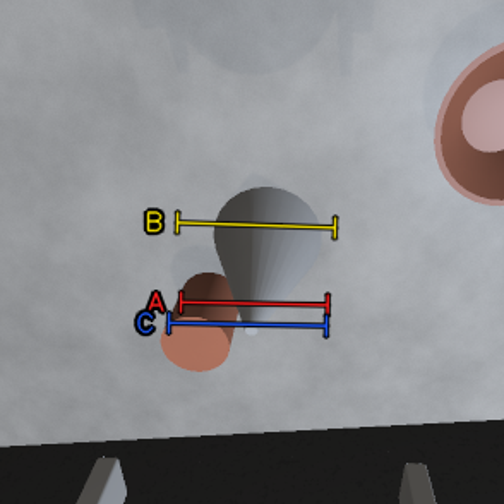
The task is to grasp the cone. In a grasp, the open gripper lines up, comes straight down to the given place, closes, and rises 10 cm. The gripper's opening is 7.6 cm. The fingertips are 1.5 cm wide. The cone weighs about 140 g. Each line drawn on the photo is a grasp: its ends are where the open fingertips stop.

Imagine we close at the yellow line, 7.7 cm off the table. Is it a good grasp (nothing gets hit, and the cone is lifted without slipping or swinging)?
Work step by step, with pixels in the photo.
Open fingertips: (177, 222) and (335, 227)
Way in: clear.
Between the pads: nothing. They close 2.4 cm to the side of it.
Answer: No
